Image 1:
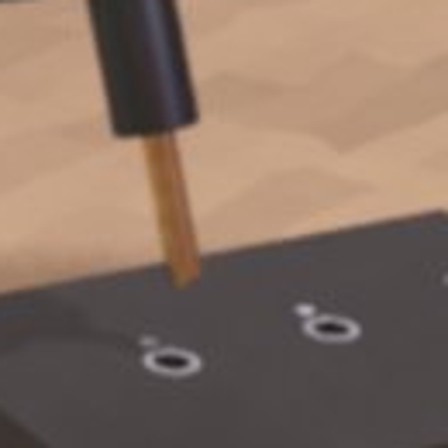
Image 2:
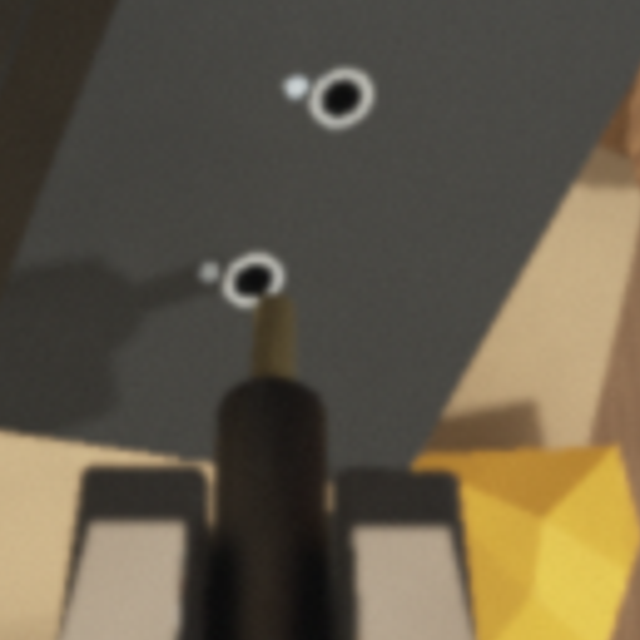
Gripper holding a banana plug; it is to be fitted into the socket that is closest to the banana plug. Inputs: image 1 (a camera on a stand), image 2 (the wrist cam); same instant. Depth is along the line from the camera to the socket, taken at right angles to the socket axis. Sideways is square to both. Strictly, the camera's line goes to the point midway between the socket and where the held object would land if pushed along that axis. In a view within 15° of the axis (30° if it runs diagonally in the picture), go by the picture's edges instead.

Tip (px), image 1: (187, 282)
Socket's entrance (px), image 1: (172, 362)
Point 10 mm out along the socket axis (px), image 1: (176, 279)
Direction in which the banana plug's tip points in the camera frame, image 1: [0.20, 0.98, 0.09]
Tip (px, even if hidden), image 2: (273, 305)
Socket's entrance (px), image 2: (253, 280)
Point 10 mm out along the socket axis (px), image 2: (280, 335)
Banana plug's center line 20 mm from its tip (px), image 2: (271, 433)
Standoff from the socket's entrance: 8.7 mm
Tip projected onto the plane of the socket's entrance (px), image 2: (250, 258)
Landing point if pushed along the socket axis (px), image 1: (183, 353)
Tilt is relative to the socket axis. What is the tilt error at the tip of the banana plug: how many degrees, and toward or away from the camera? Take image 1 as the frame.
9° toward the camera
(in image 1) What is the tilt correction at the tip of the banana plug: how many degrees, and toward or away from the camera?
9° away from the camera
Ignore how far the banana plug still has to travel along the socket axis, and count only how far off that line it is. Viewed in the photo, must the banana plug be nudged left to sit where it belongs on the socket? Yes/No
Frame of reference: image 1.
Yes
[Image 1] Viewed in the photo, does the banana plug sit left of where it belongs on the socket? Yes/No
No
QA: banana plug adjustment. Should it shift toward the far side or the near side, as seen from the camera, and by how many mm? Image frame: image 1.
Near side, 2.5 mm
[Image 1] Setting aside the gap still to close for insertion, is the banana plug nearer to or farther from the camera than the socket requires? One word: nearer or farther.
farther
